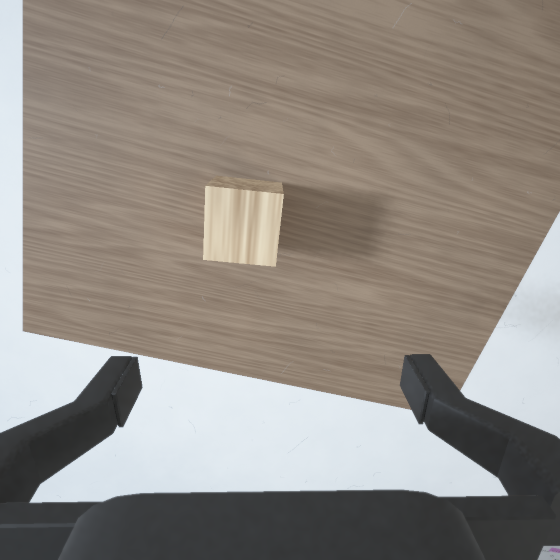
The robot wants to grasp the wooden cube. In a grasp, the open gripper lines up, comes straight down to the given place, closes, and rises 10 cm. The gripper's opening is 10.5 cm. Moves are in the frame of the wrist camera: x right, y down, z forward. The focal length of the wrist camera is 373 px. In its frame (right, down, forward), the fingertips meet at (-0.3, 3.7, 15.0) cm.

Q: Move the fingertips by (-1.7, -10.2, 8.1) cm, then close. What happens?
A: It slips out as the fingers close.

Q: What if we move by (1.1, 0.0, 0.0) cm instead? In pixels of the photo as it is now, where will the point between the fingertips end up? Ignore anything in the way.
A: (299, 370)

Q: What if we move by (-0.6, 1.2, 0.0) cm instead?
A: (257, 401)

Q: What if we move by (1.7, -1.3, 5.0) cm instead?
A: (306, 324)

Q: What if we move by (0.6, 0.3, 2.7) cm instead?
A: (286, 363)

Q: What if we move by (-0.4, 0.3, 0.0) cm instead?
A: (261, 378)

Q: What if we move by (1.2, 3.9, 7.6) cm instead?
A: (294, 404)

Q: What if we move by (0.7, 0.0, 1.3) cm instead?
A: (287, 363)
